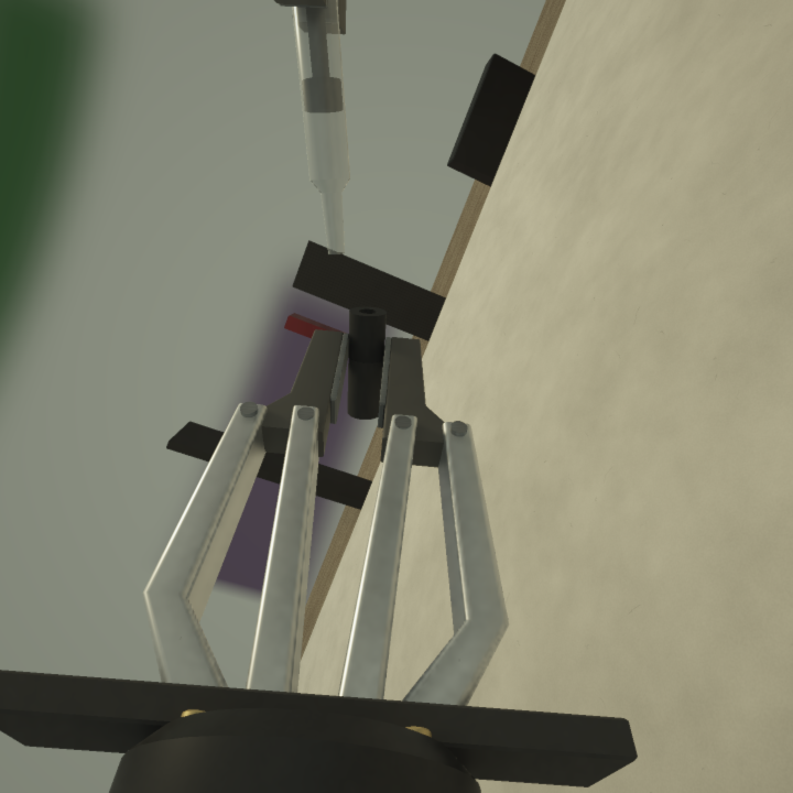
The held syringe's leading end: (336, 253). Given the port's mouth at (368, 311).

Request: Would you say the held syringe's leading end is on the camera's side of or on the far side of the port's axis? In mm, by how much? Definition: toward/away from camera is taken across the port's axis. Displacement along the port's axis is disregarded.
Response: Camera's side, 27.1 mm
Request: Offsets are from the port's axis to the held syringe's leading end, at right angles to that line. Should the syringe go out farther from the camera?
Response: Yes
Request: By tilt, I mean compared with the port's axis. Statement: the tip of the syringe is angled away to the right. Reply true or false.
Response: true
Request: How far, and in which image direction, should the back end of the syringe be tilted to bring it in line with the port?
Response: 6° to the right
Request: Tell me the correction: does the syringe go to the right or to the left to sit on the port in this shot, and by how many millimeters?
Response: To the right, 9.4 millimeters
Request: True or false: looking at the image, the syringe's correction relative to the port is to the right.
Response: True
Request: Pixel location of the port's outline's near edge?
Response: (368, 313)
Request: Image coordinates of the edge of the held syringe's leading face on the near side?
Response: (336, 254)
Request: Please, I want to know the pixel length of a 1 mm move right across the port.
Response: 3.1
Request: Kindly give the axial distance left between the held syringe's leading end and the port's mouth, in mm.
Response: 22.0 mm
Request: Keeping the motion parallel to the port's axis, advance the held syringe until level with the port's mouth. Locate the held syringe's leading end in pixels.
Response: (336, 334)
